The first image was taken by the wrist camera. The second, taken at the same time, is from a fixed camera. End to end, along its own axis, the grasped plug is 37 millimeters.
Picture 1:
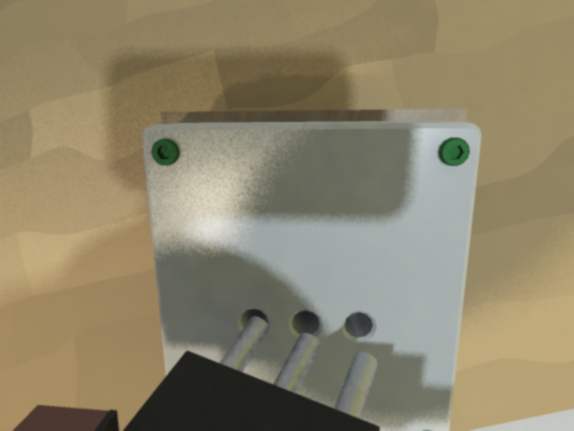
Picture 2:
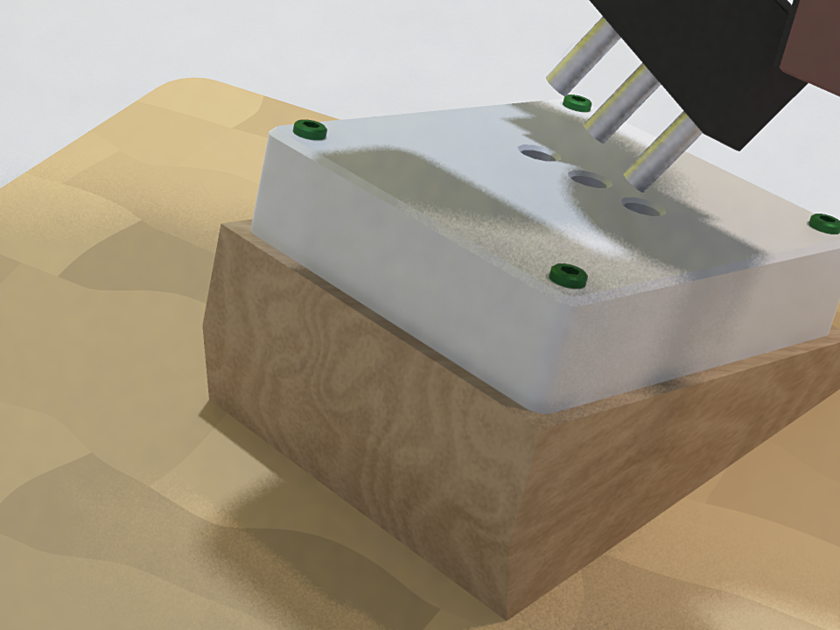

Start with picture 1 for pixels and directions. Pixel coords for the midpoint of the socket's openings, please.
[305, 324]
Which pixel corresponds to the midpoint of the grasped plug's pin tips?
[309, 341]
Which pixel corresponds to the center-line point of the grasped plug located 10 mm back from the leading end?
[289, 381]
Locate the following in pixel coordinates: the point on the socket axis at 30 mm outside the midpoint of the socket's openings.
[297, 423]
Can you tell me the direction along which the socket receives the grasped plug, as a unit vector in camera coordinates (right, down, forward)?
[0.09, -0.25, 0.96]
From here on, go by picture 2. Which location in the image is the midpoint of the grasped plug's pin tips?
[593, 133]
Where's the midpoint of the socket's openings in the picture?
[590, 179]
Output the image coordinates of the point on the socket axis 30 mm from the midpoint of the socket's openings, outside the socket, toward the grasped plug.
[635, 10]
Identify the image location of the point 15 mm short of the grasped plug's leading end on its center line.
[655, 69]
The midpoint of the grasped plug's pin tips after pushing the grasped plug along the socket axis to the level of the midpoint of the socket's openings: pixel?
[582, 177]
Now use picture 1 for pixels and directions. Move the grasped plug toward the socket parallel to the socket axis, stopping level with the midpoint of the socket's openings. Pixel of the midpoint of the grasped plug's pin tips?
[310, 322]
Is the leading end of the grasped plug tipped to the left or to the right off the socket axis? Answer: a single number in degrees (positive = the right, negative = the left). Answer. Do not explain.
20
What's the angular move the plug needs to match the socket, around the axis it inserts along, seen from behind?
2 degrees counterclockwise
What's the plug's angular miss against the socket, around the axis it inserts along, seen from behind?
2 degrees clockwise
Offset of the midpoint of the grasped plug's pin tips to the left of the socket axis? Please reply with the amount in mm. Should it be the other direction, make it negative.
-1.1
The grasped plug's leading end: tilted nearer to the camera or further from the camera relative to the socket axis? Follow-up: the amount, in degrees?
21° nearer
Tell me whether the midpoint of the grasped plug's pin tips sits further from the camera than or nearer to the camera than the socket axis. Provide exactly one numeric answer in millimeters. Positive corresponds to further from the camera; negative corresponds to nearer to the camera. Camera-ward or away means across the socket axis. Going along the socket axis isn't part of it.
-0.8
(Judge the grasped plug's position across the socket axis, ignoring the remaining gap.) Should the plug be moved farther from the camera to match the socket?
Yes
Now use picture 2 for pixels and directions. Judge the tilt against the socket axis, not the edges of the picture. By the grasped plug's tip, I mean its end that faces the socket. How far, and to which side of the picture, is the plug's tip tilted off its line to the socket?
29° to the left
